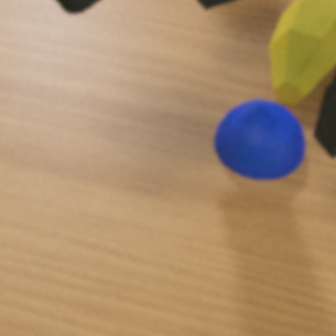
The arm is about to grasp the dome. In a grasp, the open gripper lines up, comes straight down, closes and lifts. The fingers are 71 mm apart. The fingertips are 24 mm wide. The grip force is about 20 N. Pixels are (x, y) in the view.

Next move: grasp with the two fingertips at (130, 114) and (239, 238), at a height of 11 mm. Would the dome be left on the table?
Yes.
